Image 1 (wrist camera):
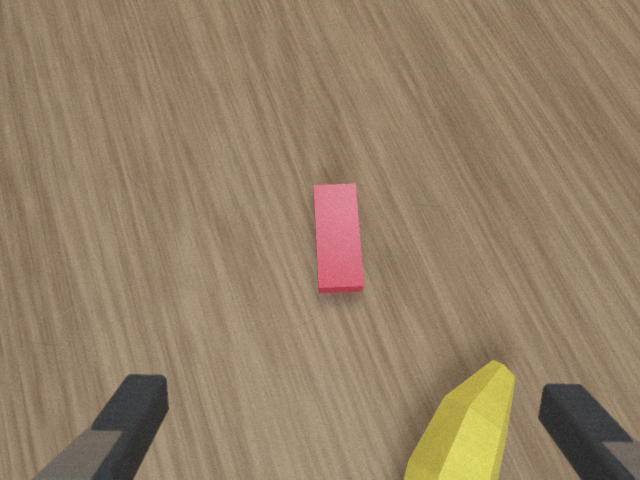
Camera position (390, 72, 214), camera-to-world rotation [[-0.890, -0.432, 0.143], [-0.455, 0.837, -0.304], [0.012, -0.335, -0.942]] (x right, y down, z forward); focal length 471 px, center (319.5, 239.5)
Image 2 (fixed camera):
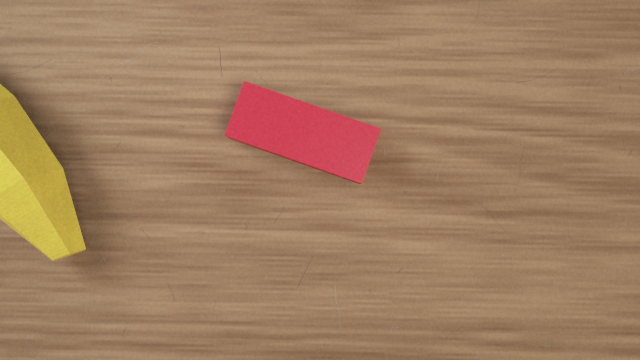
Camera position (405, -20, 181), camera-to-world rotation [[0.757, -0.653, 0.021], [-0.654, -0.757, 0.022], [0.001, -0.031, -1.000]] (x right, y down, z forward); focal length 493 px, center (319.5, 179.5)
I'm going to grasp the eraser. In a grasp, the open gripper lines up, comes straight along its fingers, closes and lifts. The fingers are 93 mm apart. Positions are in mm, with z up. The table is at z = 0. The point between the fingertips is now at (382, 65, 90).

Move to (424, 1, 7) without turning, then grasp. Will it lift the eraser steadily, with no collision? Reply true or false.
true
